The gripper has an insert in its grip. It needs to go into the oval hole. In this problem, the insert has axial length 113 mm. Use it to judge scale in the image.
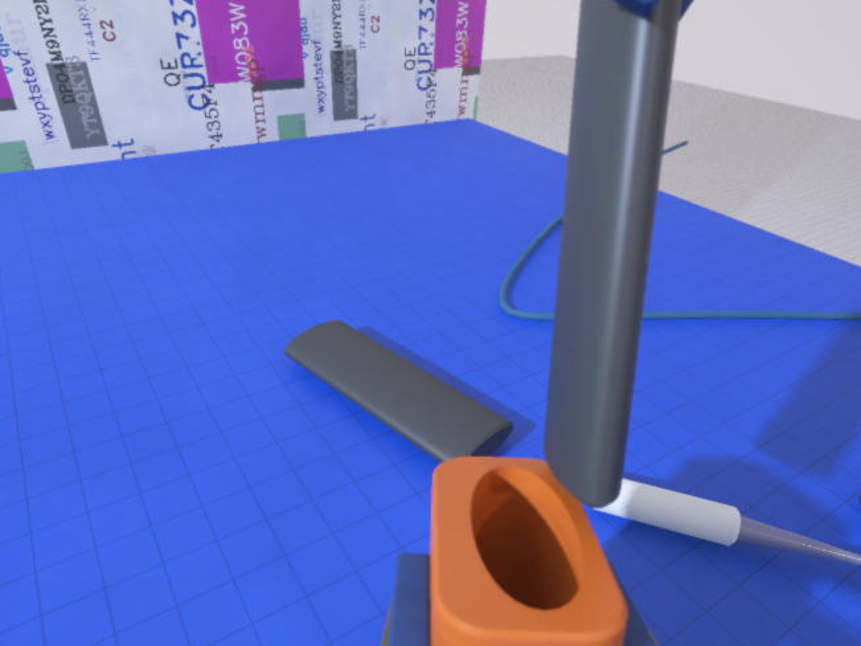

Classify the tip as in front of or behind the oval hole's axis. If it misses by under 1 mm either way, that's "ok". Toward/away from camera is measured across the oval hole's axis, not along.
Behind
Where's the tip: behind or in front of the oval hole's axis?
Behind
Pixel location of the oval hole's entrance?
(522, 524)
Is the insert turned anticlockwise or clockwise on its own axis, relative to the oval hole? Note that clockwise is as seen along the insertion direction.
Clockwise
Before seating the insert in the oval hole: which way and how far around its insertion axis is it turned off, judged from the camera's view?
clockwise 4°
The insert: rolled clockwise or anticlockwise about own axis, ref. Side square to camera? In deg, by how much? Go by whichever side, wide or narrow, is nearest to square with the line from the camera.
Anticlockwise, 13°
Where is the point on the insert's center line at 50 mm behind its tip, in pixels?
(604, 216)
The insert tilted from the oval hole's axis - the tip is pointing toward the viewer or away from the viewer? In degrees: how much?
Toward, 4°
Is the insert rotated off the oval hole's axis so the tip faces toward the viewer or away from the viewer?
Toward
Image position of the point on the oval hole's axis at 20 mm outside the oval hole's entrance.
(532, 428)
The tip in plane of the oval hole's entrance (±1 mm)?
No
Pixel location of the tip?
(578, 465)
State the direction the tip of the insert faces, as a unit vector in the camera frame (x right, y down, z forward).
[-0.03, 0.97, 0.25]
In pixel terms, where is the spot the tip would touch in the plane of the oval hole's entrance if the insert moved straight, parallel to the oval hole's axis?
(576, 487)
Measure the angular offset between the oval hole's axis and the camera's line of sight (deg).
56°
